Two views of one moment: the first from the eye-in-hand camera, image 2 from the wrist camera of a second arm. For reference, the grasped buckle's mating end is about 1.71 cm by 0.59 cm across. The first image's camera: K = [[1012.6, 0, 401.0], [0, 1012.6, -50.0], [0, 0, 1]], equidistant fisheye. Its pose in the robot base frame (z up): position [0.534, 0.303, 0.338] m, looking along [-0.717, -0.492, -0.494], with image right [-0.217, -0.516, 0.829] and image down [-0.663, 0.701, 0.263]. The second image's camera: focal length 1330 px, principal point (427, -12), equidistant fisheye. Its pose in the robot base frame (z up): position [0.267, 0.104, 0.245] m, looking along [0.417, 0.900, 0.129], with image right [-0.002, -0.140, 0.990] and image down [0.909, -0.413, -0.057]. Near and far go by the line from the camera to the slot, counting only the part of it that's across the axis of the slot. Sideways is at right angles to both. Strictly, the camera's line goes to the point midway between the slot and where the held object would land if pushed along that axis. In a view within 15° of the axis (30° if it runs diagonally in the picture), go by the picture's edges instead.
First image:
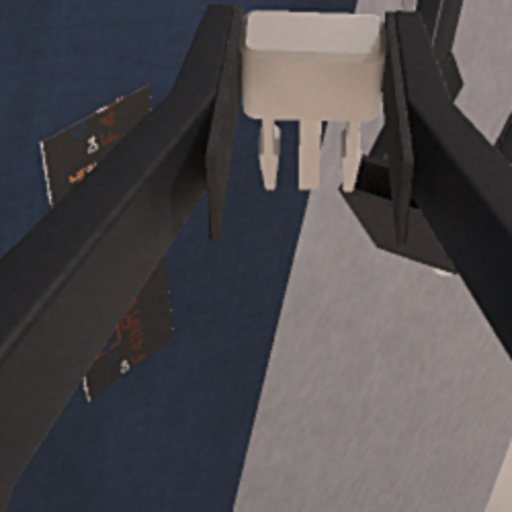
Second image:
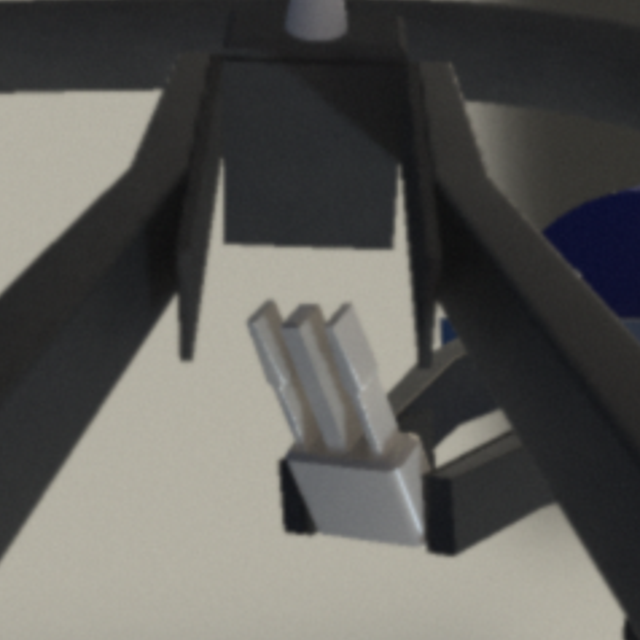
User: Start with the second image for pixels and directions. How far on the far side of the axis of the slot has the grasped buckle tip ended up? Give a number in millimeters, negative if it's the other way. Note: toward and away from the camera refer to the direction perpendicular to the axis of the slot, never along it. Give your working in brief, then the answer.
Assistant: The second image: tip at (298, 313), slot at (309, 225)
The first image: tip at (309, 176), slot at (390, 184)
Let g be the gap along the axis, d the offset away from the second image's camera, and s the offset to the right in the second image
s ≈ -1.1 mm
In the second image it looks 12.5 mm out along the axis: 0.82 g - 0.57 d = 12.5
In the first image it looks -11.8 mm across the axis (right is positive): -0.8 d + 0.6 s = -11.8
Solving: g = 24.9 mm, d = 13.9 mm
So: 13.9

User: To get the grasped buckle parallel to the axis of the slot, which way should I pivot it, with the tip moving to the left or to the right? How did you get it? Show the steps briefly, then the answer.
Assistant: Tip at (298, 313)
30 mm back along its center line: (360, 472)
If it were straight, that would be at (295, 461)
The difference has a component of 64.7 px to the right
At about 6.5 px/mm, that's 64.7 / 6.5 = 10.0 mm
Its back end leans asin(10.0 / 30) = 19° that way, so its tip points to the left
So: right

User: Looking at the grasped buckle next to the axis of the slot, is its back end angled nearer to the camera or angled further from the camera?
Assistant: nearer

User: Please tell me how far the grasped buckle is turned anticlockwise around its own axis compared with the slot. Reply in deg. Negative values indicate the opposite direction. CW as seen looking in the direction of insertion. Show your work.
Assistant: Across its tip, its midline runs from (255, 310) to (343, 315)
Matched to the slot, that would run from (247, 325) to (350, 299)
So it's rolled about 29° anticlockwise
So: 29

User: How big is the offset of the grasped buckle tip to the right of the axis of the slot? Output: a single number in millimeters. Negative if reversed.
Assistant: -1.1

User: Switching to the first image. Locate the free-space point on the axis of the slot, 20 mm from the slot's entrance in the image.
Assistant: (359, 130)

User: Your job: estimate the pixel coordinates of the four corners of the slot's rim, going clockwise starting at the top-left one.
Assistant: (361, 159), (436, 182), (421, 210), (346, 185)

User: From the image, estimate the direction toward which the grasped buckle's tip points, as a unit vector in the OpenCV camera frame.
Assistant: [-0.09, 0.68, 0.73]

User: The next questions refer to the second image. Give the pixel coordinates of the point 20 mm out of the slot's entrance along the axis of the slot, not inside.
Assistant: (305, 349)

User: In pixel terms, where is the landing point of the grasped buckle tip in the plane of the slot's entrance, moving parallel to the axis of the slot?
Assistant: (302, 165)

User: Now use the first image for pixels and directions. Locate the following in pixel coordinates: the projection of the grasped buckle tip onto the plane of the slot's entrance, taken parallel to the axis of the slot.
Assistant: (353, 240)

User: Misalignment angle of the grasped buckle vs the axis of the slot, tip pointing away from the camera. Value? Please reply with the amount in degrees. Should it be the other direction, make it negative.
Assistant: 12

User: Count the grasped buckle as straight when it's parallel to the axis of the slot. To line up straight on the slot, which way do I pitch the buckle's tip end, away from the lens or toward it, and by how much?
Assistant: Toward the lens, 12°

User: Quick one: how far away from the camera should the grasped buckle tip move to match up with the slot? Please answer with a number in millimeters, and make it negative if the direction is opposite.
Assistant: 6.8

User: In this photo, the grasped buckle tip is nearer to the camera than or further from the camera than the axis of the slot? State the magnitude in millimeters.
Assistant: nearer, 6.8 mm
